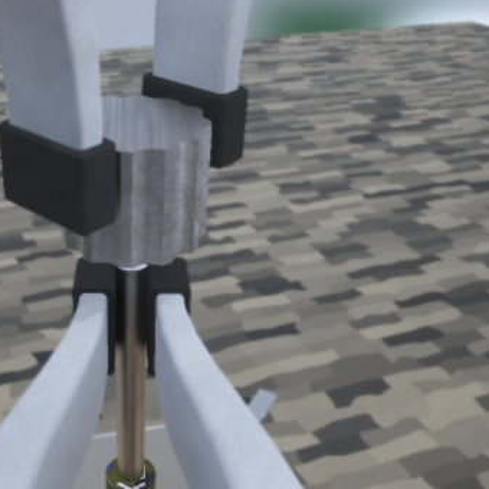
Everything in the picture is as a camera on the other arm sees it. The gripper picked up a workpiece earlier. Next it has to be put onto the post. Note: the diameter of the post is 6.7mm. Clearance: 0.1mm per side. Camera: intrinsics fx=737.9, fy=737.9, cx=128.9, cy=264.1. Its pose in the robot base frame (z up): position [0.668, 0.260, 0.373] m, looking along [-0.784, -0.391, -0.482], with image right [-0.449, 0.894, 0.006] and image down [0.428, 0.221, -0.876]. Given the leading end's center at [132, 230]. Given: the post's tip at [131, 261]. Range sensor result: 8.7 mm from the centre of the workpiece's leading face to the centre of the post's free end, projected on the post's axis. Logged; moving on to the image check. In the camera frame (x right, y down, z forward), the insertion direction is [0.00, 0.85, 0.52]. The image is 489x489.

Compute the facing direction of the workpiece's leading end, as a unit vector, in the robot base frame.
[-0.05, -0.02, -1.00]

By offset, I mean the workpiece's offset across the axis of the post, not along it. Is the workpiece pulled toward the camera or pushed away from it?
pulled

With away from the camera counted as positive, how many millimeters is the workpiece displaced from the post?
-2.5 mm

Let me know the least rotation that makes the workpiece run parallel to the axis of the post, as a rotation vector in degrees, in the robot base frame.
[0, 0, 0]

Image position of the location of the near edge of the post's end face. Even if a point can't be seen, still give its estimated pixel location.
[131, 270]

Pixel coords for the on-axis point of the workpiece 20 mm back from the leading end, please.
[132, 131]

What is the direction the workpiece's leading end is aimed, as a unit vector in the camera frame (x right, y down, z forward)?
[0.00, 0.85, 0.52]

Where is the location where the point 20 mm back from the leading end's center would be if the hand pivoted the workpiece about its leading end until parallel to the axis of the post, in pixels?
[132, 131]

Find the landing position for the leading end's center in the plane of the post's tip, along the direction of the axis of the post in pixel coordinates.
[131, 268]
